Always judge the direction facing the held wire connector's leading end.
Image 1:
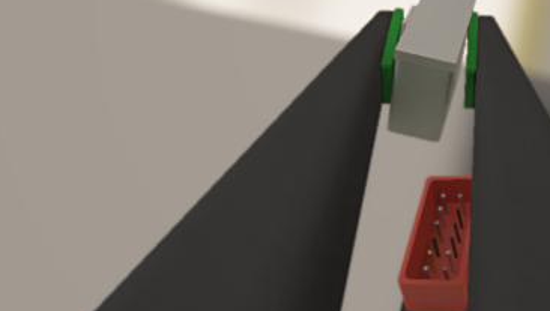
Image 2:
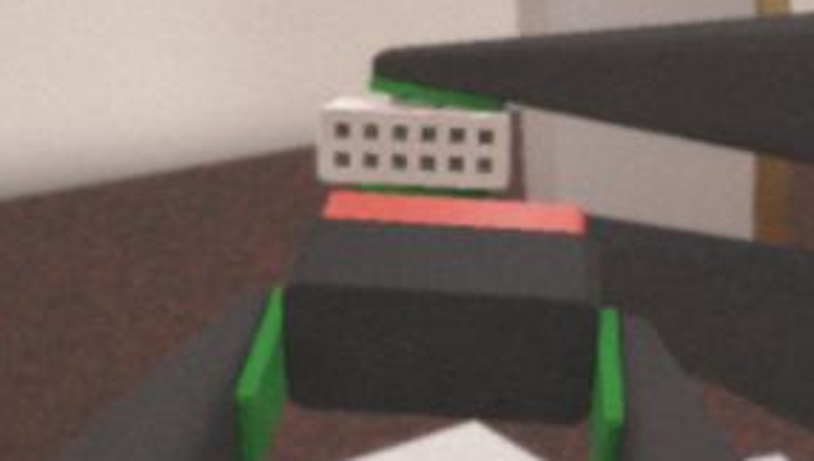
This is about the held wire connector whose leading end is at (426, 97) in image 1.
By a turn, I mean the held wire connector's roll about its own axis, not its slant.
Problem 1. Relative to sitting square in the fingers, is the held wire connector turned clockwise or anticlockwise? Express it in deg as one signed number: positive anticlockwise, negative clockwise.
6.7

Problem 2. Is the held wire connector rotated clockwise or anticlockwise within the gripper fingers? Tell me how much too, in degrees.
6.7° anticlockwise
